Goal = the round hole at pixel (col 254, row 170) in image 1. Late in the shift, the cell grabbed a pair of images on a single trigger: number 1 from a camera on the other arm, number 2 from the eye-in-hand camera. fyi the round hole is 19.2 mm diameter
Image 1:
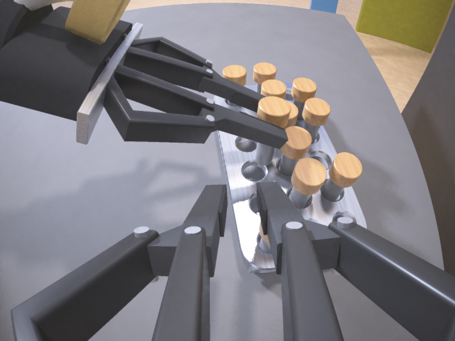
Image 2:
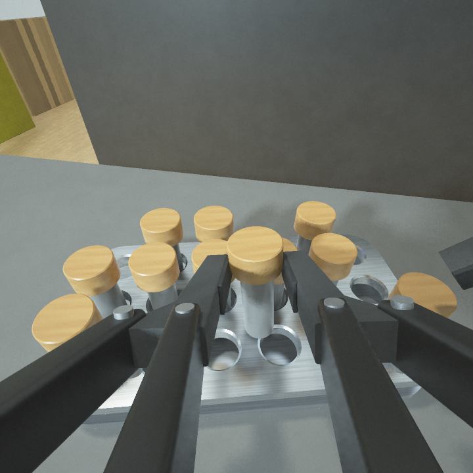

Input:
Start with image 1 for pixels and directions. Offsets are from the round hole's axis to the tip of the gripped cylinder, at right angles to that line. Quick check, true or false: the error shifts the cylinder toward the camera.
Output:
False
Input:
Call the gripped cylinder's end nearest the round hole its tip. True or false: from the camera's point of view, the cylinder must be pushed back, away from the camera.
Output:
False
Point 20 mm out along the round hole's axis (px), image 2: x=284, y=322
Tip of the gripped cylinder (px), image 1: x=263, y=158
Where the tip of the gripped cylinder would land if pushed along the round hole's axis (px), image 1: x=263, y=160
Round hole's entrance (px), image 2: x=279, y=344
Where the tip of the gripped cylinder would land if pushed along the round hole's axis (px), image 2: x=259, y=327
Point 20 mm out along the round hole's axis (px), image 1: x=256, y=155
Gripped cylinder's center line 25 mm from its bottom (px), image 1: x=268, y=137
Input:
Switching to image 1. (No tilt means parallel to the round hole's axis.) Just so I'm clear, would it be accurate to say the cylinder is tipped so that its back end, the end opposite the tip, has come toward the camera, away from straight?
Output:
No
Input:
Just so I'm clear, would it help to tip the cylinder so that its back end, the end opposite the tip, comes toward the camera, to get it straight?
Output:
Yes
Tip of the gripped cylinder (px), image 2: x=259, y=325
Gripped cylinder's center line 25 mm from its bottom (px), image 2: x=257, y=293
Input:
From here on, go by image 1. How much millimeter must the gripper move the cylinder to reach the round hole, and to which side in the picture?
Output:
6 mm to the left
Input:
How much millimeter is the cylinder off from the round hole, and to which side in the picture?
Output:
6 mm to the right
